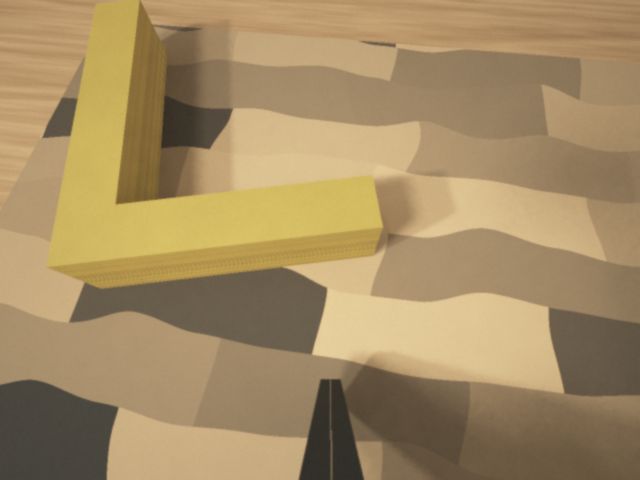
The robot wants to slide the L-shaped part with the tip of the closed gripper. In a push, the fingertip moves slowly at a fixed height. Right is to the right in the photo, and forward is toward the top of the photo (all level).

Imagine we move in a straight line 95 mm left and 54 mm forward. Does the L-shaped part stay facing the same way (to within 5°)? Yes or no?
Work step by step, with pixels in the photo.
The push goes from [330, 392] to [104, 253].
In the photo, it goes mostly left.
The center of mass is at [172, 171]. Projected to the push's height, it's at [176, 177].
The push's line passes below the center of mass.
Pushing left, below the center of mass, turns it clockwise.
Answer: No
